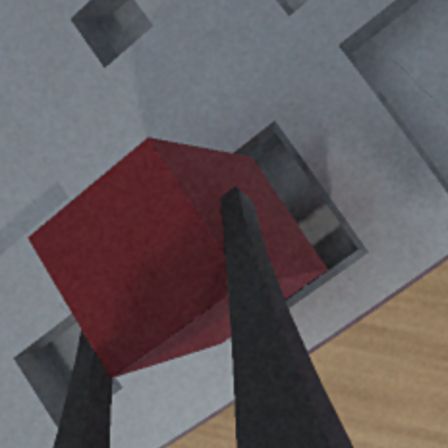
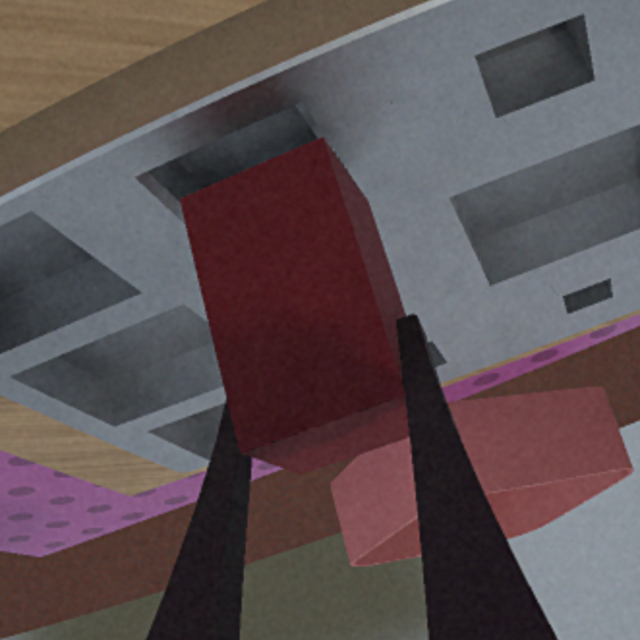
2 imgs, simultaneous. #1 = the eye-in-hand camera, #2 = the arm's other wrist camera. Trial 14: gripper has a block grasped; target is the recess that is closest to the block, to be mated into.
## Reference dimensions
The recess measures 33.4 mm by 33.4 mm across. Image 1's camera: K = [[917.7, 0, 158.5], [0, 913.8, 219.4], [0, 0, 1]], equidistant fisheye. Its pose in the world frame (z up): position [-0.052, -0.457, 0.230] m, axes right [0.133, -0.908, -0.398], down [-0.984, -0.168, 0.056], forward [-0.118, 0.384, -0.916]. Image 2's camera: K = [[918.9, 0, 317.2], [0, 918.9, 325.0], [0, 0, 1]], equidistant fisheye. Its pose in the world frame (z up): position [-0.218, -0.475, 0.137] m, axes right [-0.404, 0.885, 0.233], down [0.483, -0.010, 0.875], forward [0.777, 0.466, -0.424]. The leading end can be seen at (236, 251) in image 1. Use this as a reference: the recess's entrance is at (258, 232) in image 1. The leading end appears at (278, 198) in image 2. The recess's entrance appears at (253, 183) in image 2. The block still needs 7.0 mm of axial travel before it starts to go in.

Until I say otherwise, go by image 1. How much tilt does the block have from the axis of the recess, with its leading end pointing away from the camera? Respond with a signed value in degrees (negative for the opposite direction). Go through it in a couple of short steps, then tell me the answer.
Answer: Leading end at (236, 251)
50 mm back along its center line: (135, 259)
If it were straight, that would be at (146, 276)
The difference has a component of 7.1 px away from the camera
At about 5.09 px/mm, that's 7.1 / 5.09 = 1.4 mm
Its tail end leans asin(1.4 / 50) = 2° that way, so its leading end points towards the camera
So: -2

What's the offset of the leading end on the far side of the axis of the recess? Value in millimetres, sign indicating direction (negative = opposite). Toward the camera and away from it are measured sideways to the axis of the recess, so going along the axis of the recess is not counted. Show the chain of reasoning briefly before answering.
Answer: Image 1: leading end at (236, 251), recess at (258, 232)
Image 2: leading end at (278, 198), recess at (253, 183)
Let g be the gap along the axis, d the offset away from image 1's camera, and s the offset downward in image 1
s ≈ 3.1 mm
In image 1 it looks 5.8 mm out along the axis: 0.3 g + 0.95 d - 0.02 s = 5.8
In image 2 it looks 4.2 mm out along the axis: 0.82 g + 0.05 d - 0.57 s = 4.2
Solving: g = 7.0 mm, d = 3.9 mm
So: 3.9

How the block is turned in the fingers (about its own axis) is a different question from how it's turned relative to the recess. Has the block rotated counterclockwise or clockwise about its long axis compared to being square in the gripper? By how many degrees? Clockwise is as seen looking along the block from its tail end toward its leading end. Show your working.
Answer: Across its leading end, its midline runs from (201, 196) to (273, 307)
Square in the fingers, that would run from (201, 196) to (273, 307)
So it's rolled about 0°
So: 0°

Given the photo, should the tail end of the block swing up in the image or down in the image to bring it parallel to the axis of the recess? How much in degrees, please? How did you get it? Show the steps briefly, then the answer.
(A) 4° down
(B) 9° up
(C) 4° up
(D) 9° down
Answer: Leading end at (236, 251)
50 mm back along its center line: (135, 259)
If it were straight, that would be at (146, 276)
The difference has a component of 19.0 px up in the image
At about 5.61 px/mm, that's 19.0 / 5.61 = 3.4 mm
Its tail end leans asin(3.4 / 50) = 4° that way, so its leading end points down in the image
So: A
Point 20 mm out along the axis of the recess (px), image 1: (230, 238)
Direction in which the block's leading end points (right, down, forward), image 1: [0.44, 0.00, 0.90]
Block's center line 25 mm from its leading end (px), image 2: (309, 306)
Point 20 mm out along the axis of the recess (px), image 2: (273, 262)
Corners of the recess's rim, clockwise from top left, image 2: (147, 177), (296, 111), (350, 190), (218, 244)
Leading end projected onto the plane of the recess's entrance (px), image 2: (271, 171)
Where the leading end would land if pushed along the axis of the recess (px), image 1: (246, 248)

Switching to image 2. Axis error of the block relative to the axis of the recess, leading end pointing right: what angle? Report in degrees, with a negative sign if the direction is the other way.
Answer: -1
